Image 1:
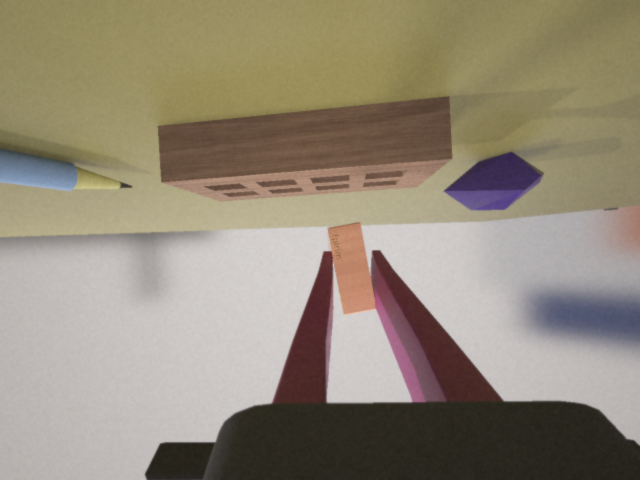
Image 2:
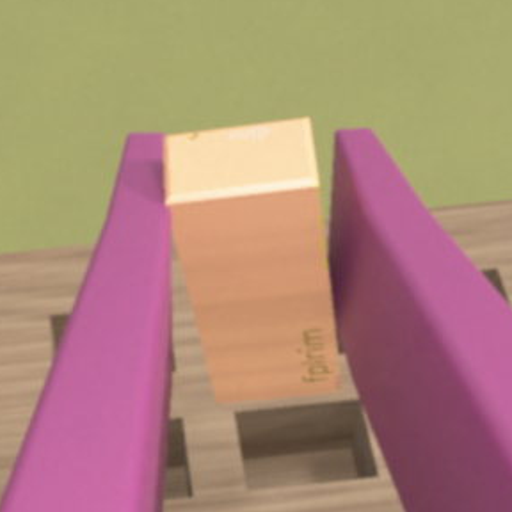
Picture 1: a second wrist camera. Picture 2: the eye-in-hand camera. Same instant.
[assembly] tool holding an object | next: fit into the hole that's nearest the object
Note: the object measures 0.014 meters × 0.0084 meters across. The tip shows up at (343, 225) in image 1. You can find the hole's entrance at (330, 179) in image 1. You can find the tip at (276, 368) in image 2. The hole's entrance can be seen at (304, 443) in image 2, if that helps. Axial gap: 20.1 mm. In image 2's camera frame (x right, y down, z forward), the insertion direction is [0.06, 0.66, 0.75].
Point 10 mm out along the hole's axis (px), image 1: (331, 202)
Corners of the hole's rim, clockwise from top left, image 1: (309, 178), (349, 174), (349, 180), (312, 183)
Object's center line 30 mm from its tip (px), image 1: (355, 293)
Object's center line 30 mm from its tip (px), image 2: (246, 207)
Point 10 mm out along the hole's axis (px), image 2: (309, 405)
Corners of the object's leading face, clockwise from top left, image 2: (219, 347), (329, 335), (336, 390), (222, 401)
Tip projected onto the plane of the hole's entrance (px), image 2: (270, 448)
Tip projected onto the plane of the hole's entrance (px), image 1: (340, 178)
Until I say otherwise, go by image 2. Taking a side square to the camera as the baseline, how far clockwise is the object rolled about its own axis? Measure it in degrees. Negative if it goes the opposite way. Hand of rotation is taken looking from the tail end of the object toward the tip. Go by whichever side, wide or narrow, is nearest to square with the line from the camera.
4
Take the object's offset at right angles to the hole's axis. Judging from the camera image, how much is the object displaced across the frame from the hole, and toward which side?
4.2 mm toward the left
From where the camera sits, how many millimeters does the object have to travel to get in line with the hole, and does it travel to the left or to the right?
4.2 mm, to the right
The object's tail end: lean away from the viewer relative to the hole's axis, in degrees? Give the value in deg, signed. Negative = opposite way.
0
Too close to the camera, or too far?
Too close.
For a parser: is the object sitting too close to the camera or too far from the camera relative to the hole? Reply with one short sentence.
It is too close to the camera.
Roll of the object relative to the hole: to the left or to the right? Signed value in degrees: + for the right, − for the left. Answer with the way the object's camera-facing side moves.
-5
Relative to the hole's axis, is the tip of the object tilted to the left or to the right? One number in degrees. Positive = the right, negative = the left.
8
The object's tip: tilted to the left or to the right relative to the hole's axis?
Right
